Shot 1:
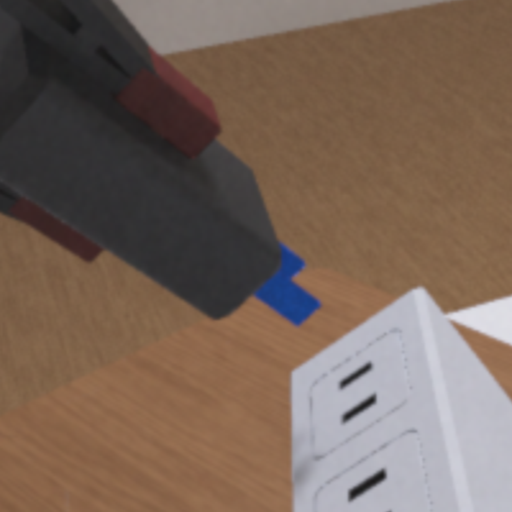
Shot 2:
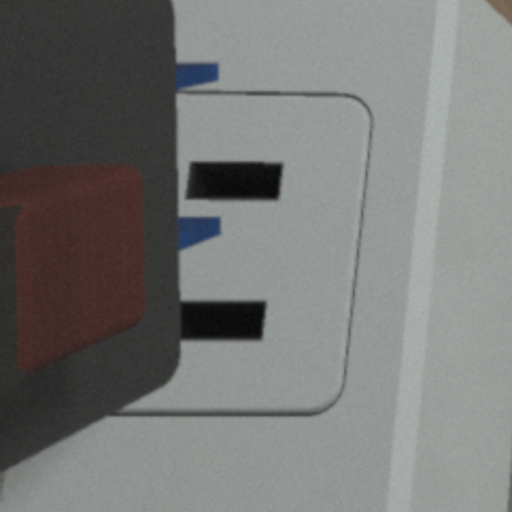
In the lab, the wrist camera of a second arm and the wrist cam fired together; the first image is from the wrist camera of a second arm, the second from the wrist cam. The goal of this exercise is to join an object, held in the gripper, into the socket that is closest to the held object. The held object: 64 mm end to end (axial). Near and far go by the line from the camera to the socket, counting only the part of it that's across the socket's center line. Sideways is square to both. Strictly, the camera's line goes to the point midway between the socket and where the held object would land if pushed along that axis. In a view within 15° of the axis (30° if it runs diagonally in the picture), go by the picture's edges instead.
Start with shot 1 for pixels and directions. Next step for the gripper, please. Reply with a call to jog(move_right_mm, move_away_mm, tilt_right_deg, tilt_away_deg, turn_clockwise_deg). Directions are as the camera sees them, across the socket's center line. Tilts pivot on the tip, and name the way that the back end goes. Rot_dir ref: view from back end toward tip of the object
jog(-4.7, -5.7, 11, 14, 1)
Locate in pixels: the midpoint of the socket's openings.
(357, 391)
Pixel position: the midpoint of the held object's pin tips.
(302, 294)
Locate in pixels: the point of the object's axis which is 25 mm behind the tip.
(200, 218)
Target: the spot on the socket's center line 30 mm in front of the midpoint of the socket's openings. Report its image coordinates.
(254, 278)
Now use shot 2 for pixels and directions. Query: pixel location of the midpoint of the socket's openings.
(225, 250)
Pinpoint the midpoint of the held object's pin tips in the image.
(184, 148)
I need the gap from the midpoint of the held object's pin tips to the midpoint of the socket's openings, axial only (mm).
20
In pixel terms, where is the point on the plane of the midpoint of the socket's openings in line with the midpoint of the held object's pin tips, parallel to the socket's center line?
(266, 176)
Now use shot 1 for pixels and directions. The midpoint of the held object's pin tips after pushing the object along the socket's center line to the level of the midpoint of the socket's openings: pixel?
(366, 367)
